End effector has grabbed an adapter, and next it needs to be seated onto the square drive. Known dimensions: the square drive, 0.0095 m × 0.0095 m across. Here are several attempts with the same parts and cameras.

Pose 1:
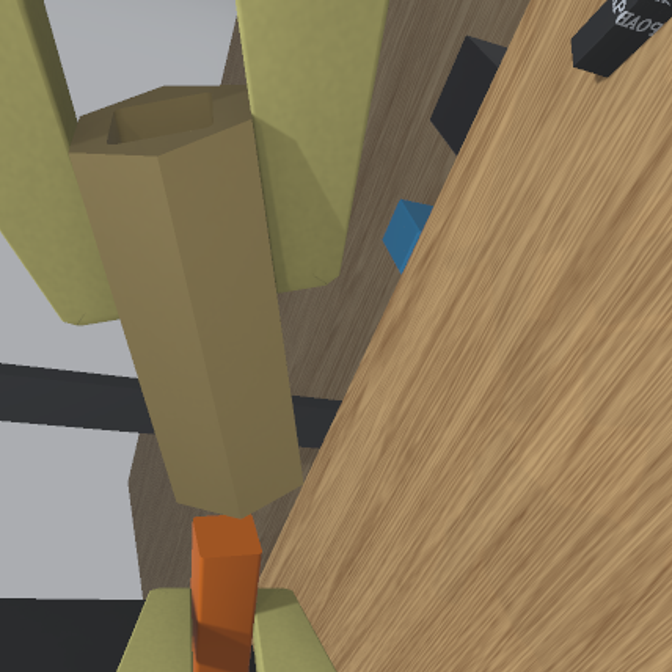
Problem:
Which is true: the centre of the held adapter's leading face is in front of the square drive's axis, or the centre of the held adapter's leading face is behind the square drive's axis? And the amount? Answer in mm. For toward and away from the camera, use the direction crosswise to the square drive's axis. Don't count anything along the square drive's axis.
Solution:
In front, 5 mm
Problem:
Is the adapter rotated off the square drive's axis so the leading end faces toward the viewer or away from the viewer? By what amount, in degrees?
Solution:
Away, 4°

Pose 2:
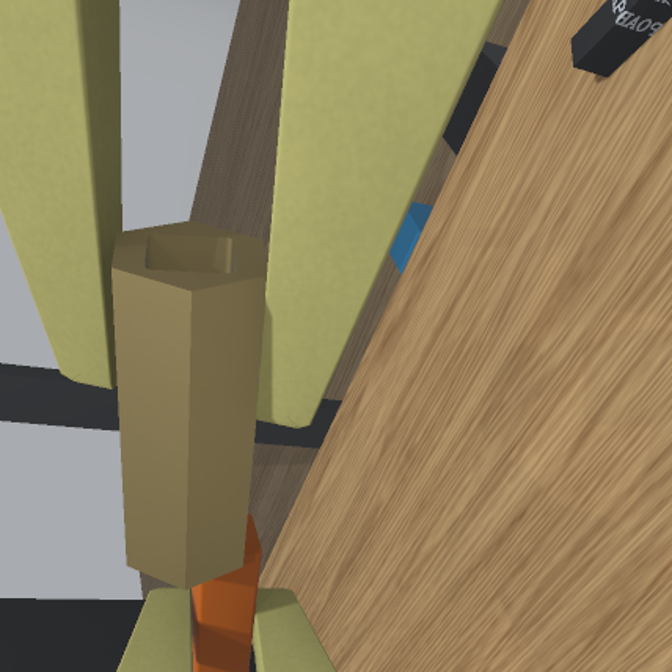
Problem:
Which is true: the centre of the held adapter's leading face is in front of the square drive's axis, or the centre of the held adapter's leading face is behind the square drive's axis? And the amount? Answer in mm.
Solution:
In front, 3 mm
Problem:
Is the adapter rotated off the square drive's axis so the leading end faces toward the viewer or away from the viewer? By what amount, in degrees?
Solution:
0°

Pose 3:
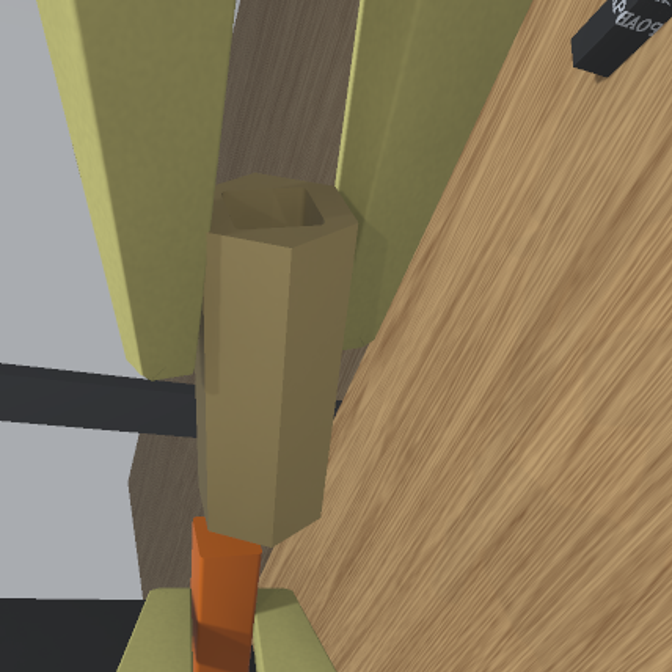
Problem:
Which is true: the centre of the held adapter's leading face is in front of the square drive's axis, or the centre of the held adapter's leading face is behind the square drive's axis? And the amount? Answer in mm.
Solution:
Behind, 2 mm
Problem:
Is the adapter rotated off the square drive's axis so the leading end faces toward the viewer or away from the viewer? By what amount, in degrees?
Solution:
Away, 4°

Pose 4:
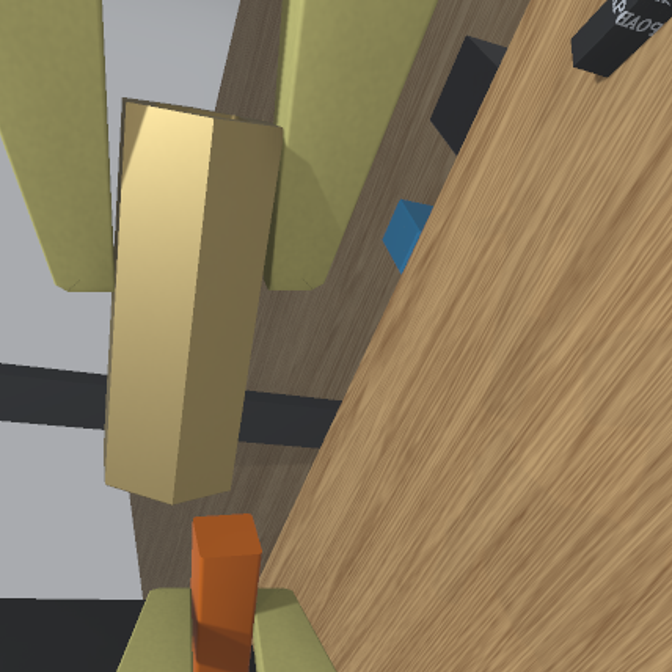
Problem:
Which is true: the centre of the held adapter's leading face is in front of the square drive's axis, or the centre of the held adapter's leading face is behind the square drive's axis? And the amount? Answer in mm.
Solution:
In front, 2 mm
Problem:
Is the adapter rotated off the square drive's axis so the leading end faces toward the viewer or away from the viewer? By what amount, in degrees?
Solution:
Toward, 11°

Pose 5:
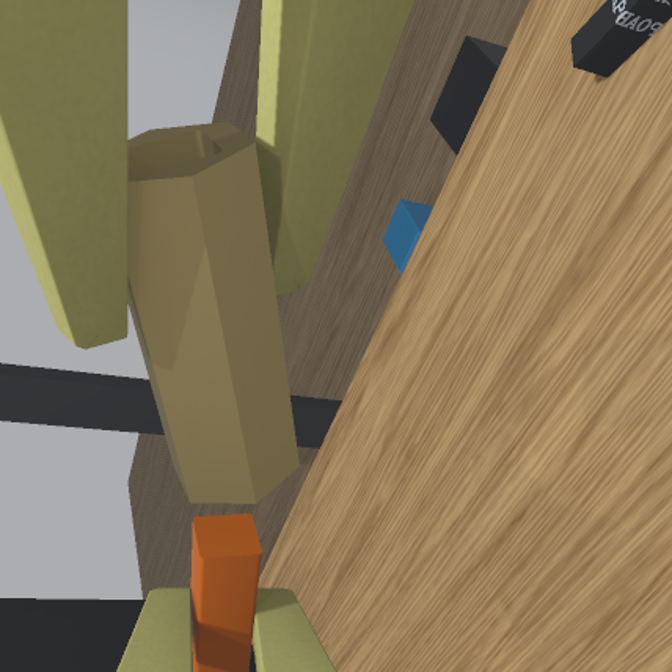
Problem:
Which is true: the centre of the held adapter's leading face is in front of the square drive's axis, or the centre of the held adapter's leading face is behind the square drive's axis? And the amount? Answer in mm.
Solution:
Behind, 4 mm
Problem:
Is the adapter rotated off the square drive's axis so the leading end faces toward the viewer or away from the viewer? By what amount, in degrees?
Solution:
Away, 2°

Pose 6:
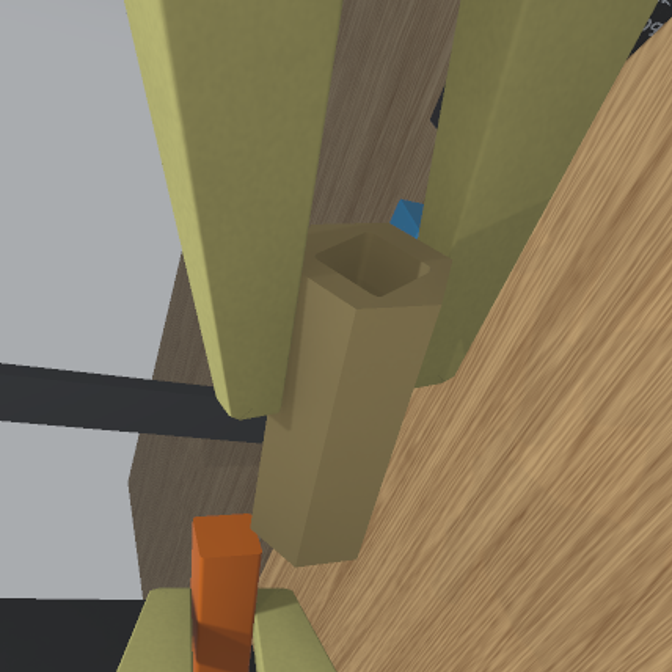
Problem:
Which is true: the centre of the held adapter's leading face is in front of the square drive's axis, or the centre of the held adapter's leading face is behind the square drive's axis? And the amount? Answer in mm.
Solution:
Behind, 4 mm
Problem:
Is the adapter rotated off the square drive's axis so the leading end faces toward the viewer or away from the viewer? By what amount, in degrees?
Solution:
Away, 8°
